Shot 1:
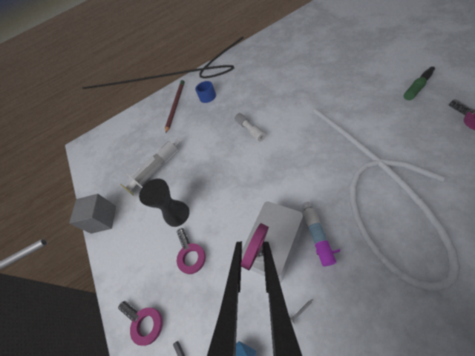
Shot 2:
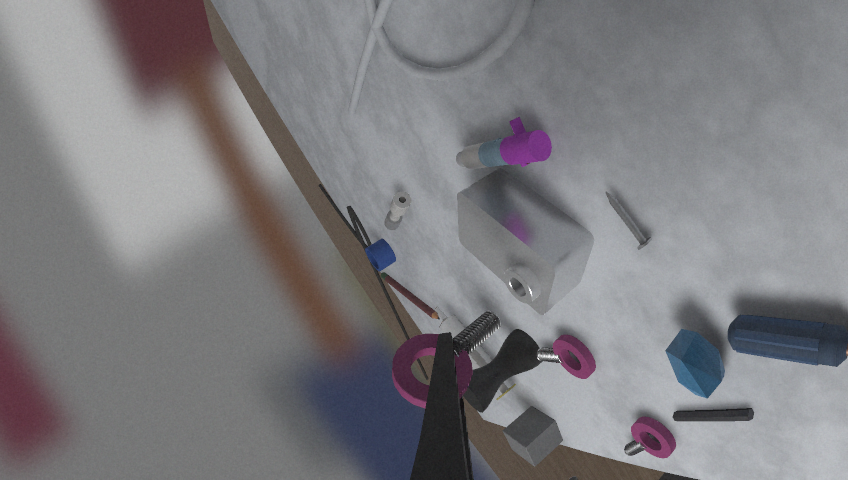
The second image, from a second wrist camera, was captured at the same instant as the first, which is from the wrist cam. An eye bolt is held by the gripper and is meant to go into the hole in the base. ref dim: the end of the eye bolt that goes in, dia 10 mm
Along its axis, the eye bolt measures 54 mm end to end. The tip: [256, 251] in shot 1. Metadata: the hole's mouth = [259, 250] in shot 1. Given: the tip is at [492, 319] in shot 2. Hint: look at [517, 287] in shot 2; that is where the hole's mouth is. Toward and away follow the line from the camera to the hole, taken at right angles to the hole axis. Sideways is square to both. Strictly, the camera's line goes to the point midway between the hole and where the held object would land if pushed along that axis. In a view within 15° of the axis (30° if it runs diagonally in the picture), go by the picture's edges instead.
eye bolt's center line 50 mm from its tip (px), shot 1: [254, 244]
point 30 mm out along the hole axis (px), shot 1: [254, 239]
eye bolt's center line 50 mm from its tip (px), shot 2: [410, 386]
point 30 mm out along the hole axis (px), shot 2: [470, 323]
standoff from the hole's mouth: 22.3 mm
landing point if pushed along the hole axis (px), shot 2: [527, 291]
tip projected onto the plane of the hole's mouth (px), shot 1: [260, 258]
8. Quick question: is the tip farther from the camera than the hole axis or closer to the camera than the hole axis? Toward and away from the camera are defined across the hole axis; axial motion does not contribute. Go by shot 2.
closer
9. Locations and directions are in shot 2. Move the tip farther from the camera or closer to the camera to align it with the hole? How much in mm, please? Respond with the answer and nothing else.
farther, 6.0 mm
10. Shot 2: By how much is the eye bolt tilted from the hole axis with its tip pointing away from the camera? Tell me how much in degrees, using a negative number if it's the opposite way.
13.2
